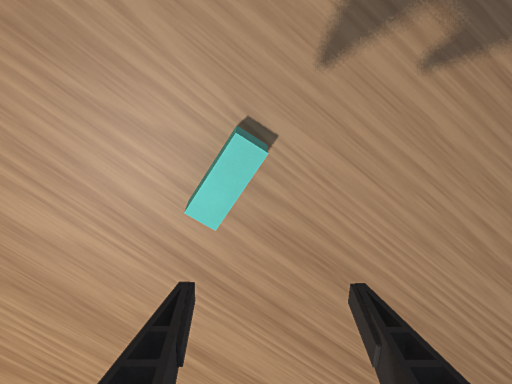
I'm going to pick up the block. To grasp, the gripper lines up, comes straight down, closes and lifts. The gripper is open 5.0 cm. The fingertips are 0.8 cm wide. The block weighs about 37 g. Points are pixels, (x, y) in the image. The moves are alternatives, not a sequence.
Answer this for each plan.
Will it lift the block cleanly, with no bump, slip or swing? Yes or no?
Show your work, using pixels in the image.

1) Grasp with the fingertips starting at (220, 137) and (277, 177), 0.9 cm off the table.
Way in: clear.
The fingers overlap it by 1.4 cm from their tips.
Width at the pads: 2.6 cm
Once gripped, the pads press on it head-on.
Weight: about 37 g
Center of mass: (225, 178), 2.2 cm horizontally from the middle of where it's gripped
The pads can hold that.
Answer: Yes

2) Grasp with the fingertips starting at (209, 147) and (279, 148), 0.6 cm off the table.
Way in: clear.
The fingers overlap it by 1.7 cm from their tips.
Width at the pads: 3.3 cm
Once gripped, the pads press on it about 10° from head-on.
Weight: about 37 g
Center of mass: (225, 178), 2.5 cm horizontally from the middle of where it's gripped
The pads can hold that.
Answer: Yes

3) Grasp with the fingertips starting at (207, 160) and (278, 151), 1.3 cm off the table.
Way in: clear.
The fingers overlap it by 1.0 cm from their tips.
Width at the pads: 3.8 cm
Once gripped, the pads press on it about 10° from head-on.
Weight: about 37 g
Center of mass: (225, 178), 2.0 cm horizontally from the middle of where it's gripped
The pads can hold that.
Answer: Yes

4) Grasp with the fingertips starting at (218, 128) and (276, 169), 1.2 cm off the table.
Way in: clear.
The fingers overlap it by 1.1 cm from their tips.
Width at the pads: 2.5 cm
Once gripped, the pads press on it head-on.
Weight: about 37 g
Center of mass: (225, 178), 2.6 cm horizontally from the middle of where it's gripped
The pads can hold that.
Answer: Yes

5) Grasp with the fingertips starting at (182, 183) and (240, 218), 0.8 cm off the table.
Way in: clear.
The fingers overlap it by 1.5 cm from their tips.
Width at the pads: 2.5 cm
Once gripped, the pads press on it head-on.
Weight: about 37 g
Center of mass: (225, 178), 2.2 cm horizontally from the middle of where it's gripped
The pads can hold that.
Answer: Yes

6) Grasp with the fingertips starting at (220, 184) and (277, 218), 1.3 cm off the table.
Way in: a finger hits the block at (221, 184).
Answer: No

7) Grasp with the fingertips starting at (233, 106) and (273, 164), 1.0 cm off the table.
Way in: clear.
The fingers overlap it by 1.4 cm from their tips.
They meet a corner or a slope.
That's too steep for friction to hold.
Answer: No

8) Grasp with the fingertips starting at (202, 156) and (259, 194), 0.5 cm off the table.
Way in: clear.
The fingers overlap it by 1.8 cm from their tips.
Width at the pads: 2.6 cm
Once gripped, the pads press on it head-on.
Weight: about 37 g
Center of mass: (225, 178), 0.2 cm horizontally from the middle of where it's gripped
The pads can hold that.
Answer: Yes
